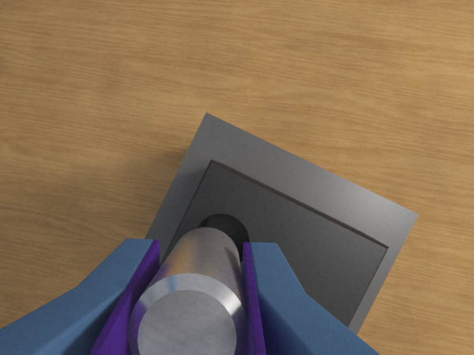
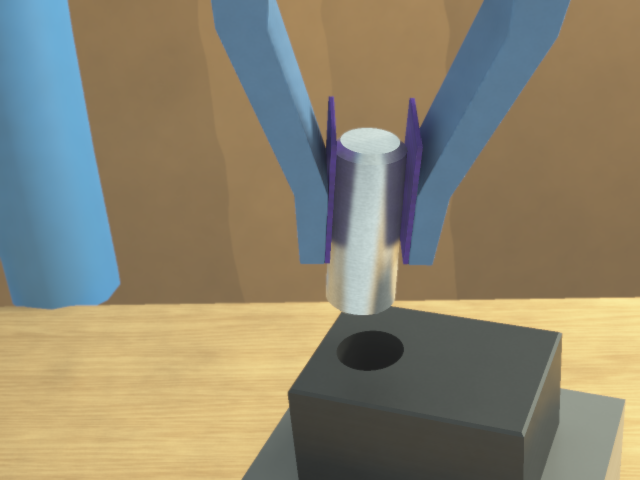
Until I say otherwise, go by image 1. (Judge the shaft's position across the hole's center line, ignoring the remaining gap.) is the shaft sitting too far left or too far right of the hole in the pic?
too far left
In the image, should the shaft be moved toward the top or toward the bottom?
Top
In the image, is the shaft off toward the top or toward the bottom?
Bottom
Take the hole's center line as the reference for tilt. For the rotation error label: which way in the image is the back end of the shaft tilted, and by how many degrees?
Right, 7°
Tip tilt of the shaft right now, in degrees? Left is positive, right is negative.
+7°
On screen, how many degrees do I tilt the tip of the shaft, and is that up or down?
2°, down
